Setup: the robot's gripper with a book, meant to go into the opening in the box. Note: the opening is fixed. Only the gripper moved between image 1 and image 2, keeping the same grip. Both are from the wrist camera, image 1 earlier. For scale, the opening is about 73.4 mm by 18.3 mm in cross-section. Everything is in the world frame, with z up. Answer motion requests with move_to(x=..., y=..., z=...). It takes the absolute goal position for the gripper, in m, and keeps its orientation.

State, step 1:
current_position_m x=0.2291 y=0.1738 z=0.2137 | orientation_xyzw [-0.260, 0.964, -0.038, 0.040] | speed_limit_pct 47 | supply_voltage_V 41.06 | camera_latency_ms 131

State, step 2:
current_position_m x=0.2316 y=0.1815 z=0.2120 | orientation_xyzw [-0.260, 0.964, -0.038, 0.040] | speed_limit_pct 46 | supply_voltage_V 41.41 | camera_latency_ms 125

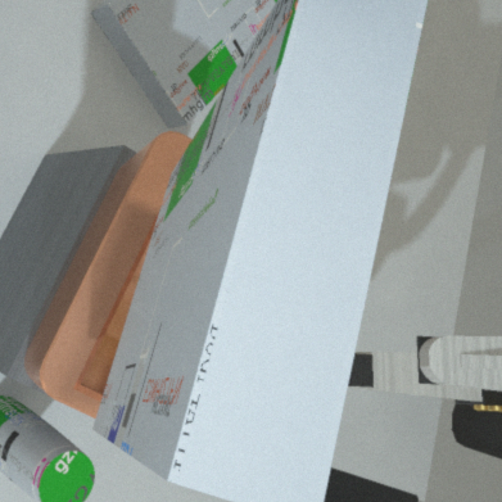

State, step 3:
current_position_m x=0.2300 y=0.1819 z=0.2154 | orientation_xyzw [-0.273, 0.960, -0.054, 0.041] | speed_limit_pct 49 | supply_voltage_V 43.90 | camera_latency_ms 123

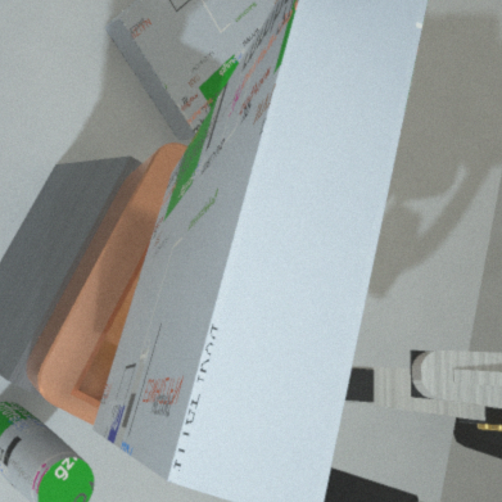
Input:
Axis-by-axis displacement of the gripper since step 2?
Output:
x=-0.0016 y=0.0004 z=0.0034

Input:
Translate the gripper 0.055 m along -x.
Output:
move_to(x=0.1750, y=0.1819, z=0.2154)
